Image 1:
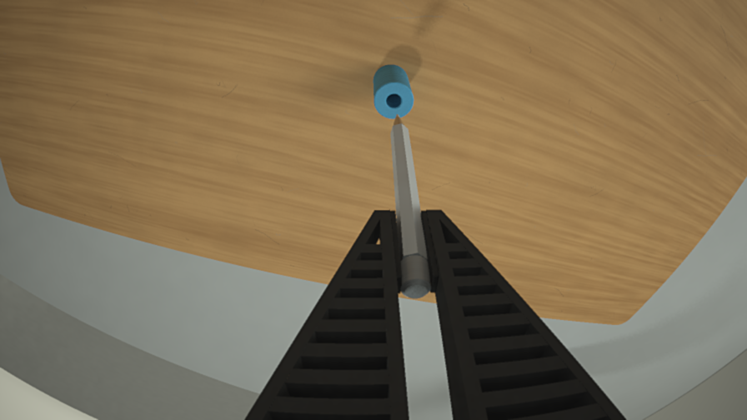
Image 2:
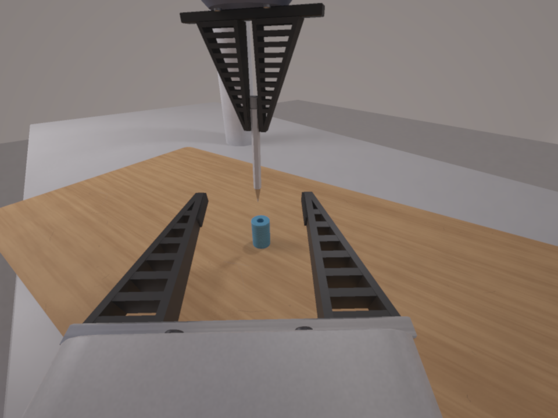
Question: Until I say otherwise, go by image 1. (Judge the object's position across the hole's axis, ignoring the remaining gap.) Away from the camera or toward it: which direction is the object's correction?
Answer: Away from the camera.

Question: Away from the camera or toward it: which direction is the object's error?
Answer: Toward the camera.

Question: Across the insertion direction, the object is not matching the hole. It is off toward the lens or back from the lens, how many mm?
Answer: Toward the lens, 3.8 mm.
